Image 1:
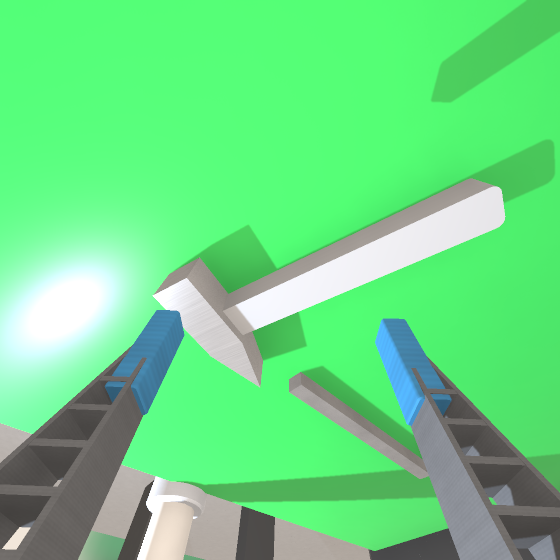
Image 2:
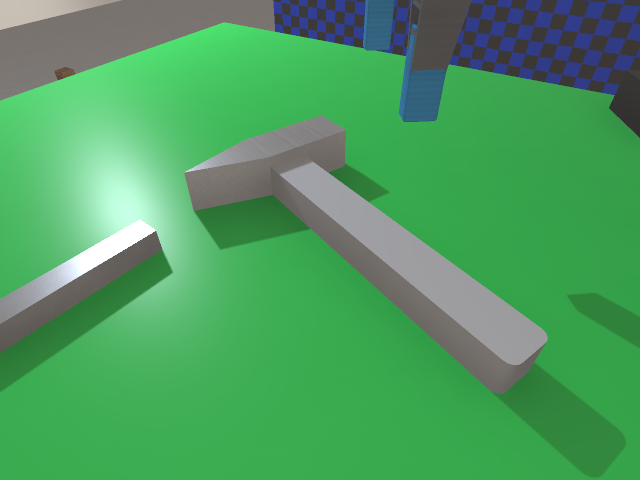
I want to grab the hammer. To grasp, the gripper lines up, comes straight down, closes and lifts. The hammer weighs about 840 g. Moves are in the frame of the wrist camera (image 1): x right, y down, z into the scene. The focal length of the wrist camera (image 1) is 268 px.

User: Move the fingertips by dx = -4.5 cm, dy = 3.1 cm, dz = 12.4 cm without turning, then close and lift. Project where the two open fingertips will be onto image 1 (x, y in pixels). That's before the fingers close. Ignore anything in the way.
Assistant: [182, 335] and [279, 339]

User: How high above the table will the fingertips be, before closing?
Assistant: 0.7 cm

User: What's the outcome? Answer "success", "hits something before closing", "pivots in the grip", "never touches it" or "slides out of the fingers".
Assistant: pivots in the grip
